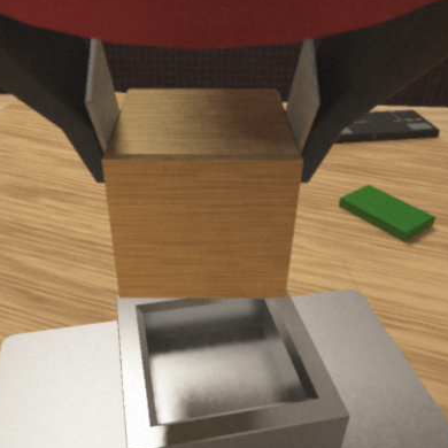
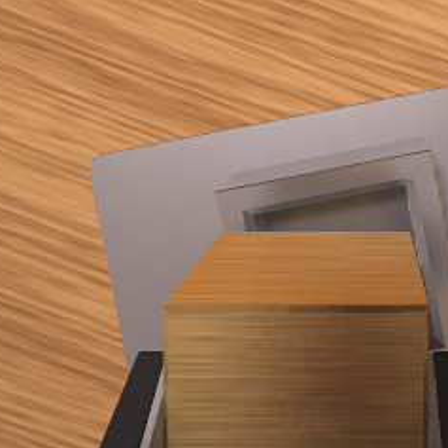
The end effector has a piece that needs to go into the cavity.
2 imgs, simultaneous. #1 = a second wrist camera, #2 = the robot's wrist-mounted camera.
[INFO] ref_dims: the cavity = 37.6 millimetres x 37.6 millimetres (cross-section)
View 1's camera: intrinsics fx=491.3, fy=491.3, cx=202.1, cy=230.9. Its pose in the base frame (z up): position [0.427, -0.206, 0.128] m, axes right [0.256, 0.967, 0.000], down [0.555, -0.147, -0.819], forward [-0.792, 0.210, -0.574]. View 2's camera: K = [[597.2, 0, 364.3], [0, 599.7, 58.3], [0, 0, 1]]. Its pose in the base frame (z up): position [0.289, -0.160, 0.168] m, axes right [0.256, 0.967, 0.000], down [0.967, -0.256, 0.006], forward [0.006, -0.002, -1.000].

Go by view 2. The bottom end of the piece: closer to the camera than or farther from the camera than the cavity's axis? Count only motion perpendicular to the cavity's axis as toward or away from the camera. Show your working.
View 2: leading end at (316, 324), cavity at (344, 279)
View 1: leading end at (202, 250), cavity at (217, 347)
Let g be the gap along the axis, d the offset away from view 2's camera, and s the offset to the right in view 2
s ≈ -4.6 mm
In view 2 it looks 8.3 mm out along the axis: 0.35 g + 0.94 d + 0.04 s = 8.3
In view 1 it looks 22.5 mm out along the axis: 0.67 g - 0.74 d - 0.07 s = 22.5
Solving: g = 30.5 mm, d = -2.3 mm
So: closer
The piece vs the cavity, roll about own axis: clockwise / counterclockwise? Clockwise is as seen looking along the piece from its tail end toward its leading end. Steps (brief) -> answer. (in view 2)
Across its leading end, its midline runs from (226, 324) to (405, 324)
Matched to the cavity, that would run from (228, 341) to (403, 306)
So it's rolled about 11° clockwise
So: clockwise
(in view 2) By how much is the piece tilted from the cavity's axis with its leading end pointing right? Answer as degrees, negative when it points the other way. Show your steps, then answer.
Leading end at (316, 324)
30 mm back along its center line: (298, 422)
If it were straight, that would be at (298, 422)
The difference has a component of 0.4 px right
At about 7.27 px/mm, that's 0.4 / 7.27 = 0.1 mm
Its tail end leans asin(0.1 / 30) = 0° that way
So: 0
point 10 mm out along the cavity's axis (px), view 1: (218, 320)
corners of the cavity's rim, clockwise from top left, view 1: (142, 308), (264, 292), (308, 393), (157, 418)
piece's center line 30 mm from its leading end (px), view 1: (202, 135)
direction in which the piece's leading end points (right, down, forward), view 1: [0.00, 0.82, 0.57]
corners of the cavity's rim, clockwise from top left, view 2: (251, 216), (406, 186), (436, 341), (282, 371)
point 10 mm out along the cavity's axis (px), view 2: (342, 295)
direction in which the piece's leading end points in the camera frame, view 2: [0.00, -0.01, 1.00]
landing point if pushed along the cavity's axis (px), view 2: (326, 266)
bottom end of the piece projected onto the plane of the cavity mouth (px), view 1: (202, 338)
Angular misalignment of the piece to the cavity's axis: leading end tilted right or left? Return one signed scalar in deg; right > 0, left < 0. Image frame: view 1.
0
